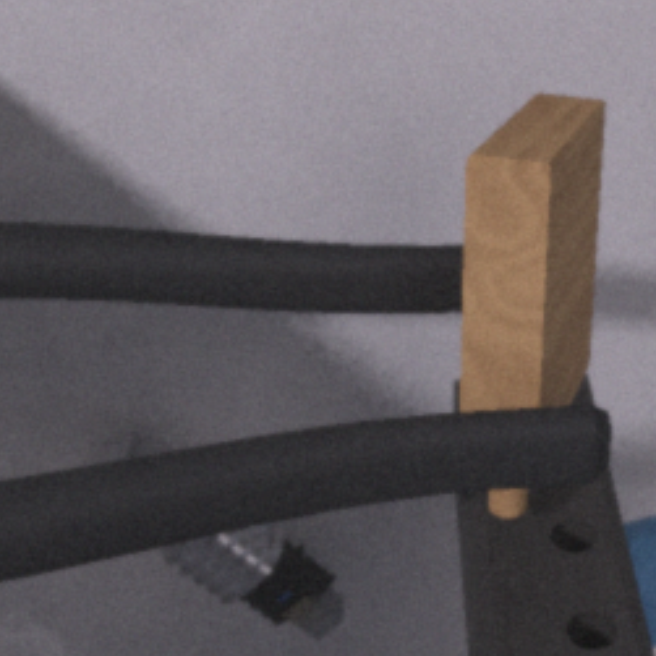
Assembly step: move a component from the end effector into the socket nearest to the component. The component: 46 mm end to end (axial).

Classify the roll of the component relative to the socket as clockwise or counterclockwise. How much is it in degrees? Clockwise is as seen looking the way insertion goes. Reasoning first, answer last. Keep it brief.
Across its tip, its midline runs from [509, 470] to [543, 476]
Matched to the socket, that would run from [509, 474] to [543, 473]
So it's rolled about 21° clockwise
Answer: Clockwise, 21°
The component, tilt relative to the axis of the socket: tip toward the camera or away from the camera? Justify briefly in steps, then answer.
If it were straight, the component would be seen about 49° from end-on
It's seen about 59° from end-on
Its rear end leans 59 - 49 = 10° away from the camera, so its tip points toward the camera
Answer: Toward
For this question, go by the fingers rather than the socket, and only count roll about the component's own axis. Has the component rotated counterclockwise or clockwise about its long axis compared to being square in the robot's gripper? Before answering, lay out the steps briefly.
Across its tip, its midline runs from [509, 470] to [543, 476]
Square in the fingers, that would run from [509, 474] to [543, 473]
So it's rolled about 21° clockwise
Answer: Clockwise
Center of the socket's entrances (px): [564, 485]
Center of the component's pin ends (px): [526, 473]
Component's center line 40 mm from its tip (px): [540, 172]
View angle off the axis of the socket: 48°
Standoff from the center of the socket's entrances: 2.0 mm
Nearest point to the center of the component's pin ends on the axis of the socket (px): [565, 473]
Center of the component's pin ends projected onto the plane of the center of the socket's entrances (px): [526, 485]
